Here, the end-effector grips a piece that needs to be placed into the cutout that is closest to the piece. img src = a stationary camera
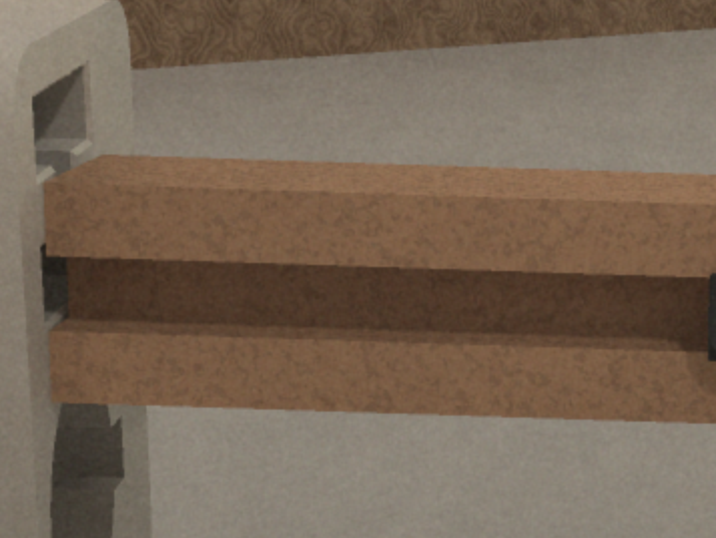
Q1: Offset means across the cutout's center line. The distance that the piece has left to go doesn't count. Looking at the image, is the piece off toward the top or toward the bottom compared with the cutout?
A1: It's off toward the bottom of the image.

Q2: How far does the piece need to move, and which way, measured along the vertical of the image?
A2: 15.0 mm toward the top

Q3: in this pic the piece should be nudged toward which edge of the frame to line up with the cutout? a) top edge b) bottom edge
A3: a

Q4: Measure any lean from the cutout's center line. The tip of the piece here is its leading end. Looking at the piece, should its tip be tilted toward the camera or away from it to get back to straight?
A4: toward

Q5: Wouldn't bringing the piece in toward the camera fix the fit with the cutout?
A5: Yes
